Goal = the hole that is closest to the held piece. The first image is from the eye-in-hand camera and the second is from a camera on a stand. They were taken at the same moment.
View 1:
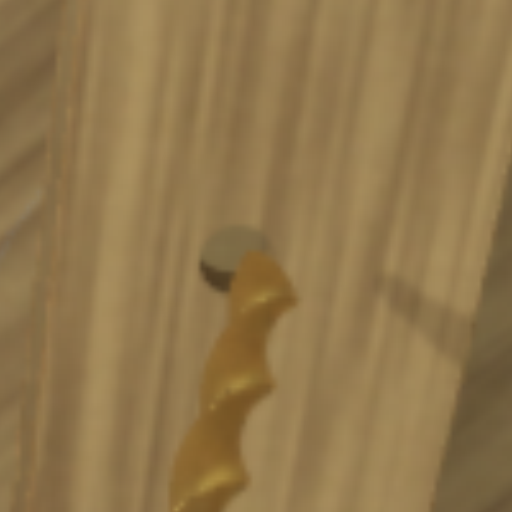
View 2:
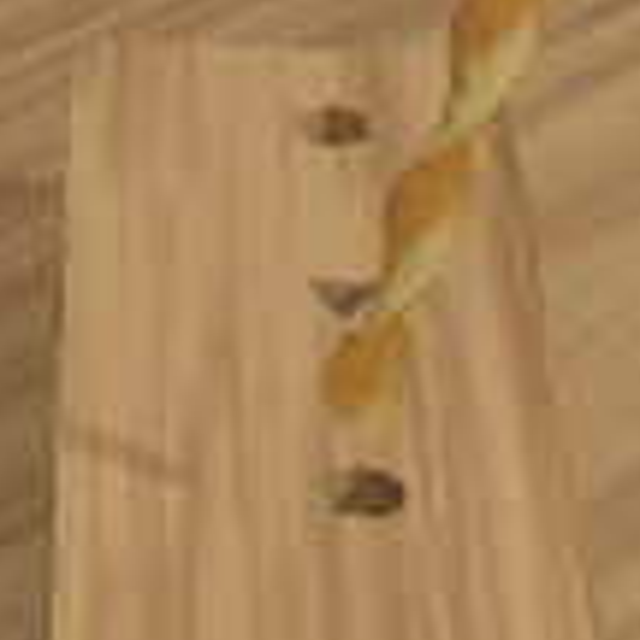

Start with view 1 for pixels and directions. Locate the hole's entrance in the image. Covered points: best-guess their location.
x=236, y=260
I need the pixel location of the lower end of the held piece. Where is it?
x=269, y=277
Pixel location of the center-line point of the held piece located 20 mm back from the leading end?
x=231, y=405
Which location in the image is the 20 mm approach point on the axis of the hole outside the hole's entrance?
x=258, y=381
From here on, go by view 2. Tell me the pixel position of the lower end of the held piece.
x=351, y=411
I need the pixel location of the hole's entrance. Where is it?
x=361, y=492
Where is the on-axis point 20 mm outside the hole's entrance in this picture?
x=388, y=237
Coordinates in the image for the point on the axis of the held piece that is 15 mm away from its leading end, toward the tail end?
x=424, y=217
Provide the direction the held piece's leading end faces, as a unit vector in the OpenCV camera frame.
[-0.20, 0.84, 0.51]
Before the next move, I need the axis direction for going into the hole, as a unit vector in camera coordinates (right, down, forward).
[0.02, 0.85, 0.53]
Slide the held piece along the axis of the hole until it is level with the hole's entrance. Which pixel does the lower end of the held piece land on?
x=340, y=515
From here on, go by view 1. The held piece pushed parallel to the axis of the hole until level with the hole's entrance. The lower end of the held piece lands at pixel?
x=259, y=230
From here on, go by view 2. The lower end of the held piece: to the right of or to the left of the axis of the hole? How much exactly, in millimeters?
1 mm left
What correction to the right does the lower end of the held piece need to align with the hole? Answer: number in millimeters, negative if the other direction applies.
1
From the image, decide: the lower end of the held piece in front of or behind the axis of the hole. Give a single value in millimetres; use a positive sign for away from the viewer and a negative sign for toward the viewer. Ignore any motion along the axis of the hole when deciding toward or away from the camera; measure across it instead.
-3
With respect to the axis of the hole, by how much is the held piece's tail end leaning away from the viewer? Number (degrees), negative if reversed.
3
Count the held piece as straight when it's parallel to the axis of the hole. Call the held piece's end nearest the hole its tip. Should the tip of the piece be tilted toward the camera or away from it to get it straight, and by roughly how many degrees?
Away from the camera, 3°
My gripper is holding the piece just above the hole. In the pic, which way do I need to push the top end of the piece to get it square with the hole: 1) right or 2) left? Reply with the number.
2
